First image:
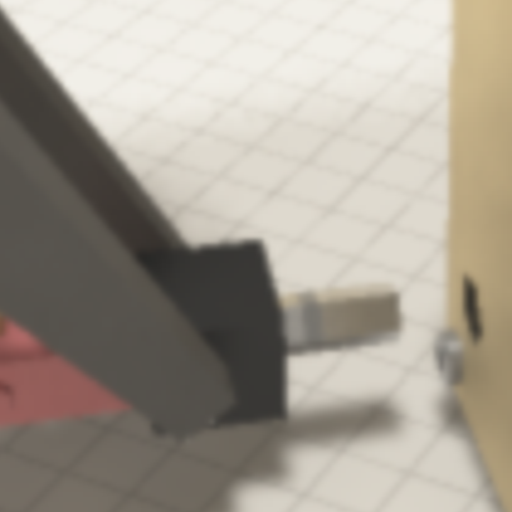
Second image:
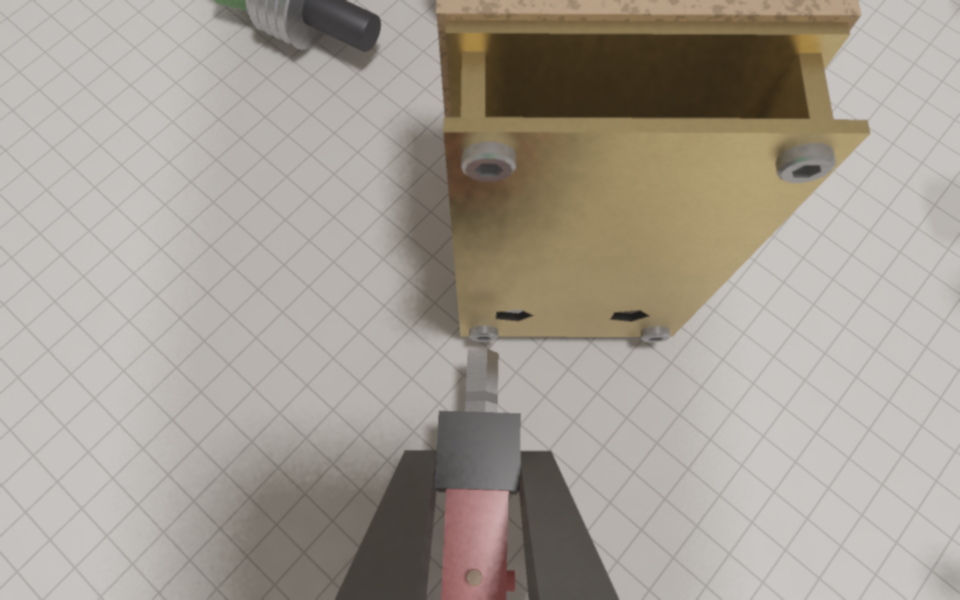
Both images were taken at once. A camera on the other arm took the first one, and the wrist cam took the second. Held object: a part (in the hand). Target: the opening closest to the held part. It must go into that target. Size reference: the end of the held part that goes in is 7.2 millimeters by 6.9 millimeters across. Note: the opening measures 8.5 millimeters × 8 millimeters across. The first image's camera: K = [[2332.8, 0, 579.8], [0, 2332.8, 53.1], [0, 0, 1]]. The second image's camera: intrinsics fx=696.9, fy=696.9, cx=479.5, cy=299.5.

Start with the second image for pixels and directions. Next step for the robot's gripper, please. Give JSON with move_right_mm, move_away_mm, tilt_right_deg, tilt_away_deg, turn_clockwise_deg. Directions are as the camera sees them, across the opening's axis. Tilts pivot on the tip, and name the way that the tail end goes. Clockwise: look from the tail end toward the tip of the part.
{"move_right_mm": 6.9, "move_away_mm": -3.6, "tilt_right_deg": 2, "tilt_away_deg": 0, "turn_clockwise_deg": 0}
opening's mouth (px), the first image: [472, 309]
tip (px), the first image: [396, 311]
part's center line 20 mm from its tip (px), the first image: [226, 333]
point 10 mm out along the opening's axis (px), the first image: [387, 322]
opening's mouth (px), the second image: [513, 315]
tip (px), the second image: [481, 352]
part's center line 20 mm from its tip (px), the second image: [478, 444]
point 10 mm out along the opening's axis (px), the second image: [513, 360]
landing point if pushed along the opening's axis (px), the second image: [481, 320]
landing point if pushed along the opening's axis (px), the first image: [456, 303]
